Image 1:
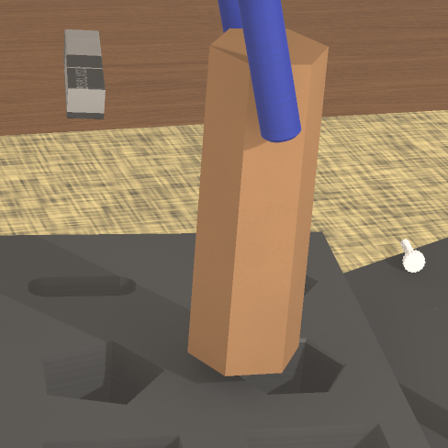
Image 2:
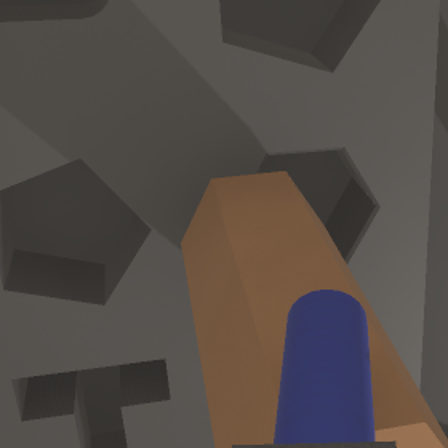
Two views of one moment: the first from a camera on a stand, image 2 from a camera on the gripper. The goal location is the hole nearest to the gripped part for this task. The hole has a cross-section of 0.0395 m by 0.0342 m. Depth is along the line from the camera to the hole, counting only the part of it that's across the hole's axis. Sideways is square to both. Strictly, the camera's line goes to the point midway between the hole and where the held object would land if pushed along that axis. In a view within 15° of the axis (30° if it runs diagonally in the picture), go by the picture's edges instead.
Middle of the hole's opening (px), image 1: x=287, y=365
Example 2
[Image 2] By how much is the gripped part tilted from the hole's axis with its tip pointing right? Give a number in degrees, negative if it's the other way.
+1
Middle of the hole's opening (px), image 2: x=307, y=214
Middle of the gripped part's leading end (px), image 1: x=243, y=349
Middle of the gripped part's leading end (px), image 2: x=253, y=234
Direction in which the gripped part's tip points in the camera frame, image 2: [-0.24, -0.46, 0.85]
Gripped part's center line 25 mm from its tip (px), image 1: x=249, y=283
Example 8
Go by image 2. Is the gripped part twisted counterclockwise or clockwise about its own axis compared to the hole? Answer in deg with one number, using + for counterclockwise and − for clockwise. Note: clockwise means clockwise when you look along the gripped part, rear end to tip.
+1
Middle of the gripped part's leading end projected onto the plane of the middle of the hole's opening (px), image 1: x=241, y=368
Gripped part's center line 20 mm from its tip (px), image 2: x=265, y=266
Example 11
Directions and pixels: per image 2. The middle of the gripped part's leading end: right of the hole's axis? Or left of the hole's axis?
Left
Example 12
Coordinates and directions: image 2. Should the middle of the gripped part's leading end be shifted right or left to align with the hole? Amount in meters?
0.0153 m right
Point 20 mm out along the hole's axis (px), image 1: x=293, y=313
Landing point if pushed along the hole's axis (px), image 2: x=249, y=223
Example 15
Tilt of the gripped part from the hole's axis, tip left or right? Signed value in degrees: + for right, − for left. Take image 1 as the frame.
0
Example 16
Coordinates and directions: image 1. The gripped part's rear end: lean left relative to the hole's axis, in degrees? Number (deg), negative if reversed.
0
